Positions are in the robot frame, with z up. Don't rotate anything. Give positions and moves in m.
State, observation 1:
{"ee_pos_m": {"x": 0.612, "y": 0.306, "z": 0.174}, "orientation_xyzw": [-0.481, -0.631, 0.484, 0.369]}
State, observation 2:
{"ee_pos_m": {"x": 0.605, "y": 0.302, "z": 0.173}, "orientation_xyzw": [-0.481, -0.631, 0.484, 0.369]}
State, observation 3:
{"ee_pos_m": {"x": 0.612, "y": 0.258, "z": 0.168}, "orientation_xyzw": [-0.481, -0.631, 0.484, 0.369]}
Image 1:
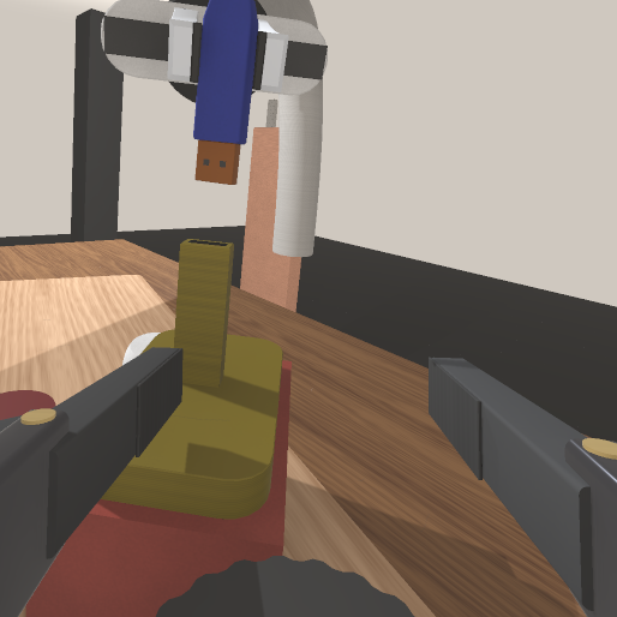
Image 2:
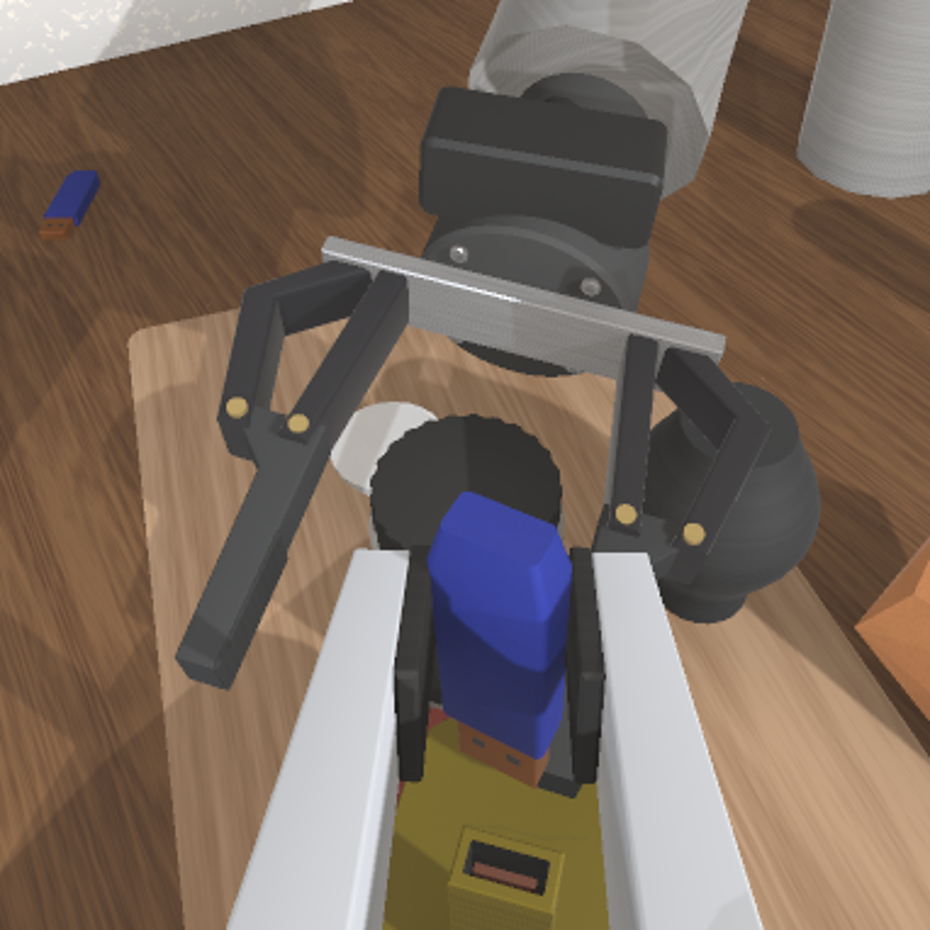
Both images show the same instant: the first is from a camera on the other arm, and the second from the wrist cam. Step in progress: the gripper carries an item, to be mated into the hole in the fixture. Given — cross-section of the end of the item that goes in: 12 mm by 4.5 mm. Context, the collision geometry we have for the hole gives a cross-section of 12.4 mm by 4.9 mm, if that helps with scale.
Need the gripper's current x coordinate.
0.612
